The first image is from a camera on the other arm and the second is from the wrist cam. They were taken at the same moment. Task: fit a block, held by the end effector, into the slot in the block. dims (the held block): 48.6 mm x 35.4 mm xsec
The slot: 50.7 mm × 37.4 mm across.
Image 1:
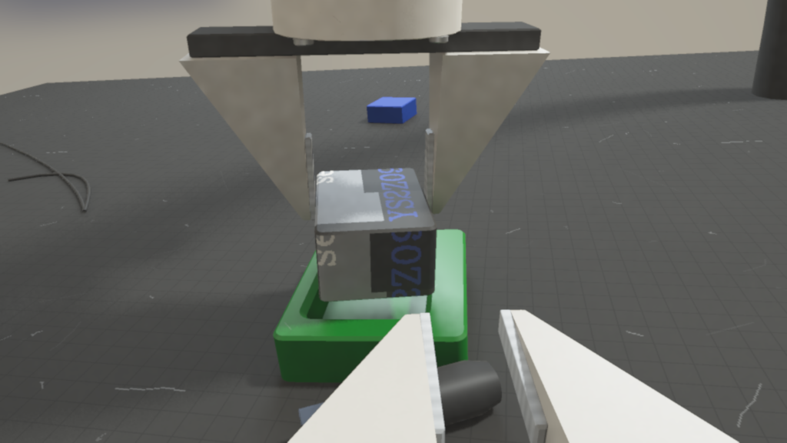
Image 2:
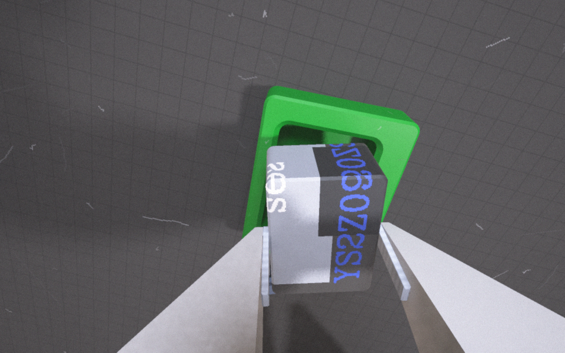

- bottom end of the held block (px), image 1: [372, 259]
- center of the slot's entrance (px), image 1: [374, 273]
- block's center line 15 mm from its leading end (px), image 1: [371, 220]
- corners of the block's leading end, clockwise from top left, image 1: [323, 230], [412, 226], [433, 295], [322, 302]
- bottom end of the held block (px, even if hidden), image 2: [315, 200]
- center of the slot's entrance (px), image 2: [314, 192]
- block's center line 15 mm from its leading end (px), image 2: [320, 225]
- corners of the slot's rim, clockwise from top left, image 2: [280, 124], [380, 143], [342, 247], [259, 233]
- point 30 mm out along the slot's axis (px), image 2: [319, 240]
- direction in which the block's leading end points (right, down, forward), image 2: [-0.03, -0.50, 0.87]
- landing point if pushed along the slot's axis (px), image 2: [314, 193]
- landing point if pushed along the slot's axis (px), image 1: [374, 274]
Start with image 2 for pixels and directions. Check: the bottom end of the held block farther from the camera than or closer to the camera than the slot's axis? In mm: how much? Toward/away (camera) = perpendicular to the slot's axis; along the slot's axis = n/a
0 mm
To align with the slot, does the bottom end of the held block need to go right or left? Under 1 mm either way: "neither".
neither
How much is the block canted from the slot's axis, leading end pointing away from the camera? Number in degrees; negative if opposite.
-3
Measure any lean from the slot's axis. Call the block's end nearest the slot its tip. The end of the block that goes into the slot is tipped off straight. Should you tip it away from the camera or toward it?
away
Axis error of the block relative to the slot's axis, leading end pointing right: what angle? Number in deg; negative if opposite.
-4
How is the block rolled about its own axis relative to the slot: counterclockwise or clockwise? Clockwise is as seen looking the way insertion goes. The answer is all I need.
counterclockwise
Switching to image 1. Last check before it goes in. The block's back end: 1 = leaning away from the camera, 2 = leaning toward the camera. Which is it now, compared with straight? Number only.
2
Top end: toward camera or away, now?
toward
